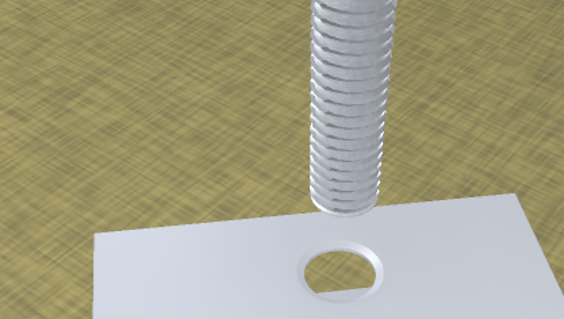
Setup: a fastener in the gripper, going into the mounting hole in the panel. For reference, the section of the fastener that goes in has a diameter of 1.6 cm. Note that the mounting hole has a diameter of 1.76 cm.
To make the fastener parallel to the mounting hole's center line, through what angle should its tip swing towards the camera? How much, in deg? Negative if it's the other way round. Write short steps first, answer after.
If it were straight, the fastener would be seen about 49° from end-on
It's seen about 49° from end-on
Its rear end leans 49 - 49 = 0°
Answer: 0
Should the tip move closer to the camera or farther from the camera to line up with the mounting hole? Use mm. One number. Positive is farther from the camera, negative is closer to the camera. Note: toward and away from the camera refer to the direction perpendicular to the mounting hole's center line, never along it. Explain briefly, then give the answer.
Tip at (344, 196), mounting hole at (340, 270)
Gap along the axis ≈ 20.6 mm
Pushed straight in, it lands at (340, 259)
Its miss has a component of 11.4 px farther from the camera
Scale that way ≈ 2.94 px/mm
Offset = 11.4 / 2.94 = 3.9 mm
Answer: -3.9
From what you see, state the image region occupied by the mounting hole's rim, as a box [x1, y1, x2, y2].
[304, 245, 376, 297]
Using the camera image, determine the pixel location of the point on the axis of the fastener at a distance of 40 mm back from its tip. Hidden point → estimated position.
(352, 35)
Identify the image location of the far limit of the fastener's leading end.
(345, 175)
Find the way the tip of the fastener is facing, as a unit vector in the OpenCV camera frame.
[-0.04, 0.64, 0.77]
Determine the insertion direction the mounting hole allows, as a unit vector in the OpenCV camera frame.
[-0.04, 0.64, 0.77]
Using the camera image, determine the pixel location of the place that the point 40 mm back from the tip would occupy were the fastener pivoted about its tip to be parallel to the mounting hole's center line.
(352, 35)
